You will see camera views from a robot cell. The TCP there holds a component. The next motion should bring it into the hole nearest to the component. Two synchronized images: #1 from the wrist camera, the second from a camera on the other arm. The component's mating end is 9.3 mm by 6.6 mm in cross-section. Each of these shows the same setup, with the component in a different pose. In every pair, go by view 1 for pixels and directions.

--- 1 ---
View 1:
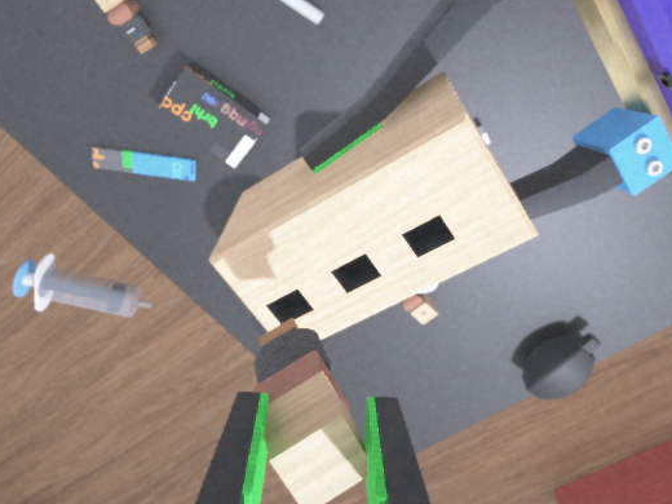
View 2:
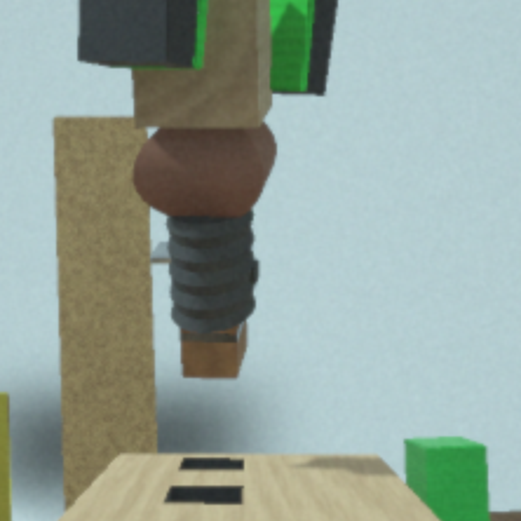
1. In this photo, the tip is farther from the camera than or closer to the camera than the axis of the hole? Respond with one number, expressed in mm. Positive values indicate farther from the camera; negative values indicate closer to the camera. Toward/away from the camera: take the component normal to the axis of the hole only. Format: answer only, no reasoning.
-0.3

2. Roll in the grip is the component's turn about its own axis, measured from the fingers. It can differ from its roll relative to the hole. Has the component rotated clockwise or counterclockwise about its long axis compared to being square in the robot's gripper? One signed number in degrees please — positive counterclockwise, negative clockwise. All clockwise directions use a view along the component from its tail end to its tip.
+29

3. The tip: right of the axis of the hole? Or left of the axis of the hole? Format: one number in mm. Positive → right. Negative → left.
-0.3

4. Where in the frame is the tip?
(282, 337)

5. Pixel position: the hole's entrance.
(289, 307)

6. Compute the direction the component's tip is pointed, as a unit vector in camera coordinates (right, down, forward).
[-0.22, -0.21, 0.95]

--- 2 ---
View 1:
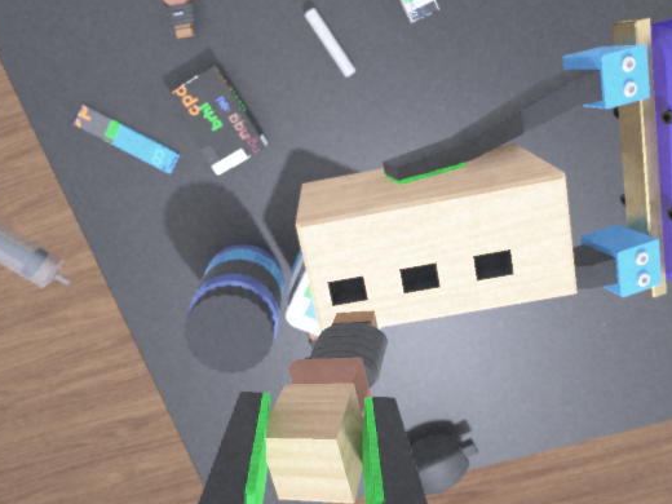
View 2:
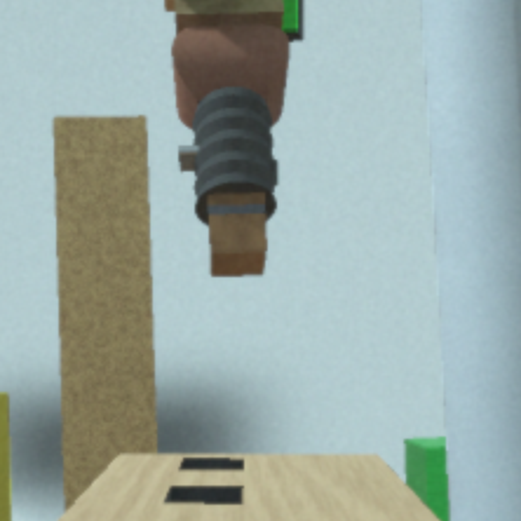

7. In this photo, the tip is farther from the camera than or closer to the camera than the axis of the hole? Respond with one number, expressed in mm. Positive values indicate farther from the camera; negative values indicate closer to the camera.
-3.3

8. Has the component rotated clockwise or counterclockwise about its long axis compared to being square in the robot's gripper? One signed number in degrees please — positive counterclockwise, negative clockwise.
+16

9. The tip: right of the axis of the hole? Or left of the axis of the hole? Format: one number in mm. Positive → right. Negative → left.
+2.0

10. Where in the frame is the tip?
(358, 322)

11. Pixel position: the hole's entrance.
(347, 291)

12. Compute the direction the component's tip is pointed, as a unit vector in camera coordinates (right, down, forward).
[0.28, -0.32, 0.91]
